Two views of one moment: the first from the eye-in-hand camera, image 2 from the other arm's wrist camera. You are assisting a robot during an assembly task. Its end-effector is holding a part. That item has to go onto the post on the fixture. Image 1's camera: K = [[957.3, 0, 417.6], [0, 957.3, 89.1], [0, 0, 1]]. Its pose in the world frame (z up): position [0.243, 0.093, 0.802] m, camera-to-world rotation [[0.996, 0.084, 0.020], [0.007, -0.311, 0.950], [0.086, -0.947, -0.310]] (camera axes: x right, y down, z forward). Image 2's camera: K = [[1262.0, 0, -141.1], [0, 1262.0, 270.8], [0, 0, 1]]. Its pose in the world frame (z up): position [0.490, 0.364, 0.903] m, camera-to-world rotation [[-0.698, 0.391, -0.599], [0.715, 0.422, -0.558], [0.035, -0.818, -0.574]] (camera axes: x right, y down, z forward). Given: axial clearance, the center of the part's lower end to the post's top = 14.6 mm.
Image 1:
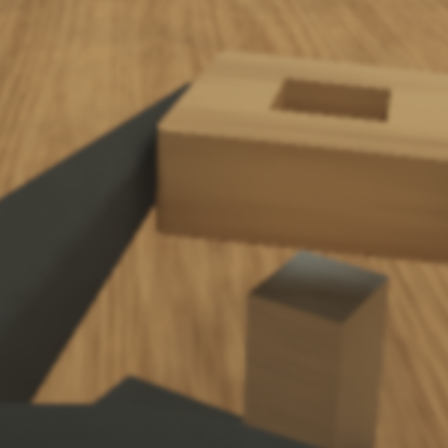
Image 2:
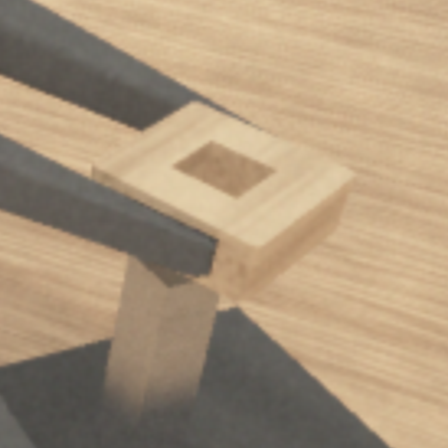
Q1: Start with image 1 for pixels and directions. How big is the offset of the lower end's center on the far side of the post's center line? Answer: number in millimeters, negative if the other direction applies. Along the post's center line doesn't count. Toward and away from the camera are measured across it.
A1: 6.3
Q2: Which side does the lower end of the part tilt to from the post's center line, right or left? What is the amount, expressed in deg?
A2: left, 1.4 degrees
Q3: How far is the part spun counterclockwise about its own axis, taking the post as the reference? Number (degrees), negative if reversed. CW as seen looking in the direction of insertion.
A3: 22.4
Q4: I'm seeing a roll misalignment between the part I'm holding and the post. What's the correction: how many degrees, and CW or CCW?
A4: 22.4° CW
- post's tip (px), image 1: [320, 284]
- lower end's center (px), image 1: [325, 190]
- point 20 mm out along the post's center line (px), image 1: [327, 176]
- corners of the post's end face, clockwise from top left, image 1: [247, 293], [301, 249], [390, 276], [343, 323]
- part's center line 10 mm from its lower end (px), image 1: [330, 136]
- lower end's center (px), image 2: [209, 224]
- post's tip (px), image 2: [176, 262]
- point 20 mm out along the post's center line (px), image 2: [191, 197]
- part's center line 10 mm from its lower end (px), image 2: [218, 191]
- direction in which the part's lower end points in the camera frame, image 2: [-0.04, 0.80, 0.60]
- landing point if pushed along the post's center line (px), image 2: [198, 271]
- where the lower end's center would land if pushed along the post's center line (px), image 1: [320, 266]
